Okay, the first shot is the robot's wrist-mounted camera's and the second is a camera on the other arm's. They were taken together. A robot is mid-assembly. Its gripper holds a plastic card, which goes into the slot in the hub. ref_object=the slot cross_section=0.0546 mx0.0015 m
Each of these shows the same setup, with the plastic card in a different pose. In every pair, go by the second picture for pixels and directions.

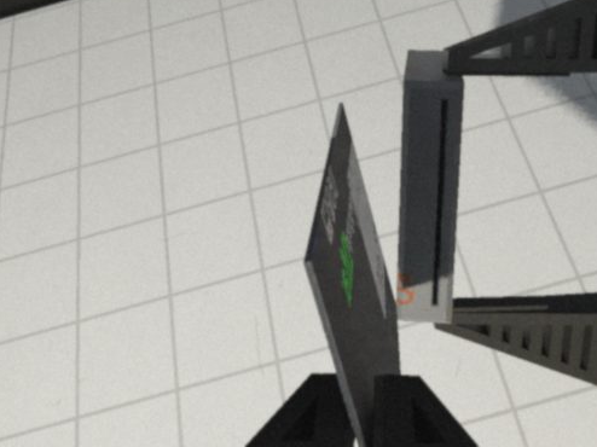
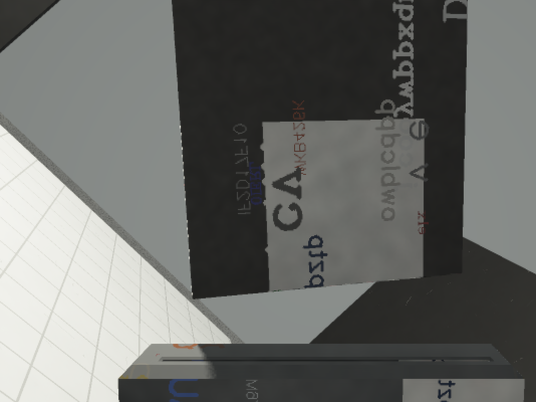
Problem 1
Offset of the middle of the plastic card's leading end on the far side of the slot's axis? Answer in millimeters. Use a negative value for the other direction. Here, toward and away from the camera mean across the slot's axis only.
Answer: +17.2
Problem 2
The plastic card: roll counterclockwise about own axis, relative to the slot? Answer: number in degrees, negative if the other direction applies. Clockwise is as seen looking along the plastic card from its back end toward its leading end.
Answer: +15
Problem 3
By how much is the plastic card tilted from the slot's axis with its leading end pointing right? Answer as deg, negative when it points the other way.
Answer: +1

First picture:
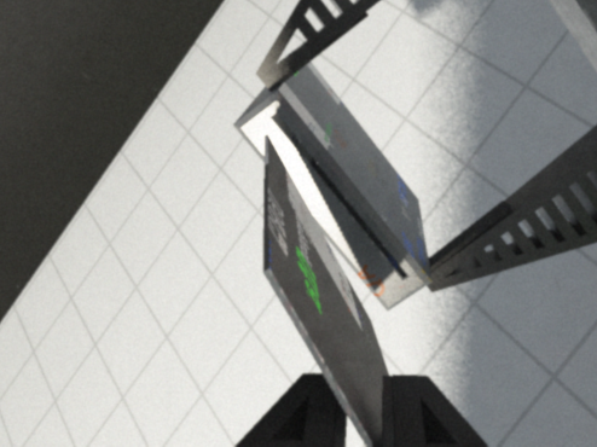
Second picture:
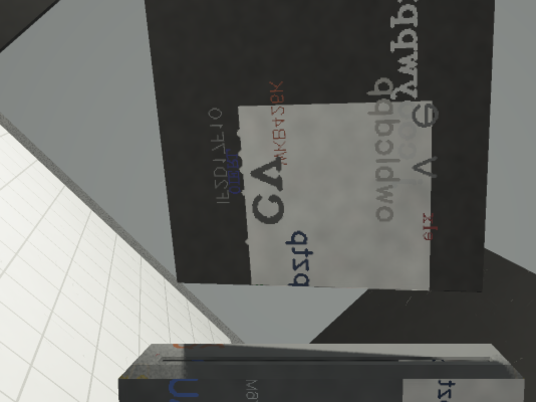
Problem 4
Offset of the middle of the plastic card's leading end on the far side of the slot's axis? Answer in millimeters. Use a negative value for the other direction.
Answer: +6.5
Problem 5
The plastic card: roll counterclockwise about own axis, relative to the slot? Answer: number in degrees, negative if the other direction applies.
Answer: -11
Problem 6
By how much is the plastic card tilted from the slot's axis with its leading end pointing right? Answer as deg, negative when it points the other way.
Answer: +2

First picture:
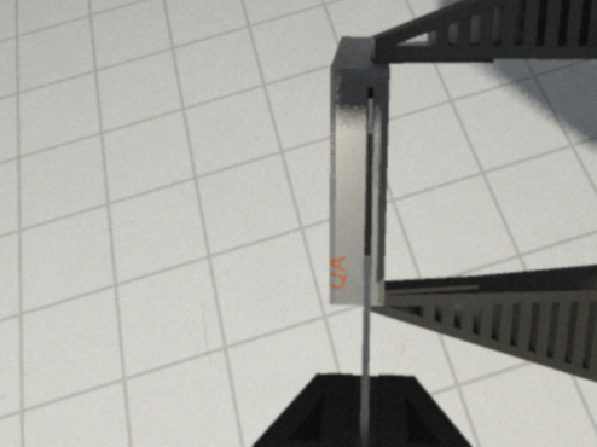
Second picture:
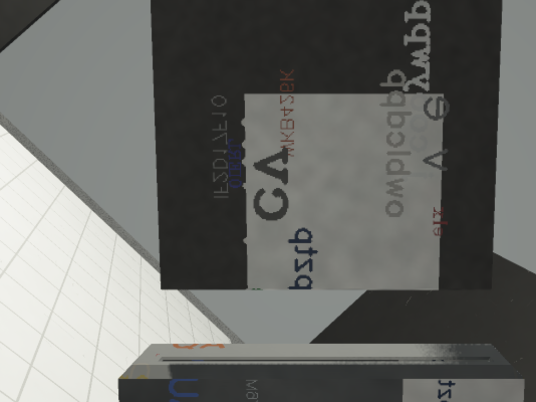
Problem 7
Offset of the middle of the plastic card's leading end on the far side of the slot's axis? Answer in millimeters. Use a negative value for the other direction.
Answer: 0.0
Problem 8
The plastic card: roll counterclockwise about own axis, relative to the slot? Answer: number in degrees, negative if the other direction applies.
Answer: 0
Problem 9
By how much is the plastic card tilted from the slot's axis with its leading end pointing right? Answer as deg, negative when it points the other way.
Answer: 0

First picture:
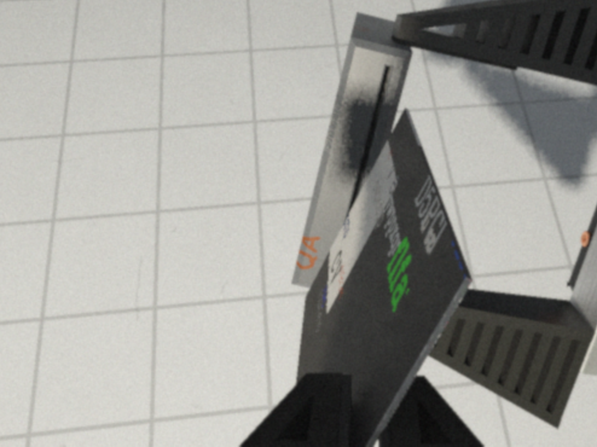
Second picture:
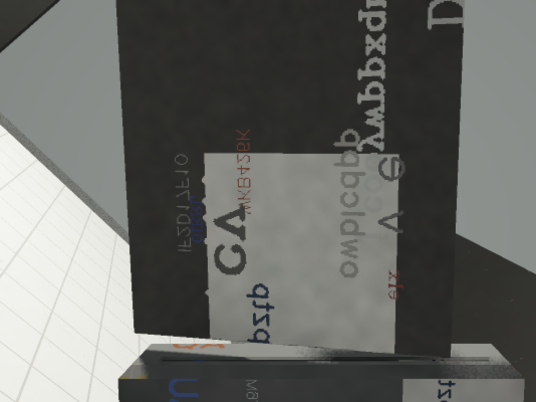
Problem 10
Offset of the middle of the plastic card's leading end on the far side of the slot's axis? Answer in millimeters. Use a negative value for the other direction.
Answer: -0.1
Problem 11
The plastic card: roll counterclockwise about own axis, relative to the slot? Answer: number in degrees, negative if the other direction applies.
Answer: -13
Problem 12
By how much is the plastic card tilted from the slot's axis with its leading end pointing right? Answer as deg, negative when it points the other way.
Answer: 0
